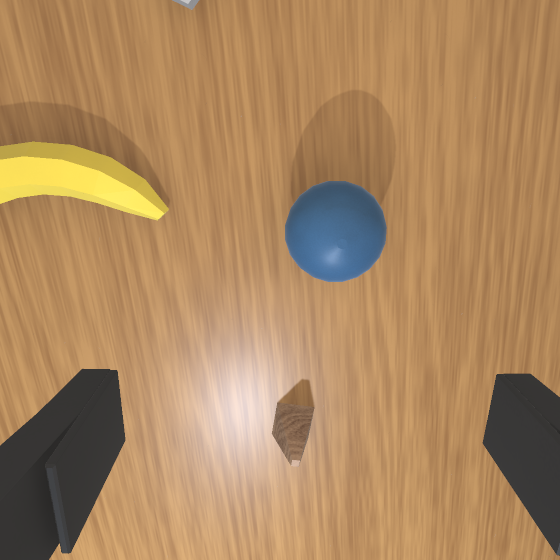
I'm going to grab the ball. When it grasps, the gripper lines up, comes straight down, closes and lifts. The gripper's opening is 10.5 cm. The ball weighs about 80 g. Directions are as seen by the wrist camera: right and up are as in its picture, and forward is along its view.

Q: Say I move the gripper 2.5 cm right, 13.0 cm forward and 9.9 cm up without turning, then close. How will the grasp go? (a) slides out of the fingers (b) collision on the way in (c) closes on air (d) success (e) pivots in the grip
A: a

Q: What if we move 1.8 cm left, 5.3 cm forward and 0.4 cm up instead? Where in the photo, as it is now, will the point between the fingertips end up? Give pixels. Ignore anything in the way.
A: (255, 358)

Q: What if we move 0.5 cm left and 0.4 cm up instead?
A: (289, 394)
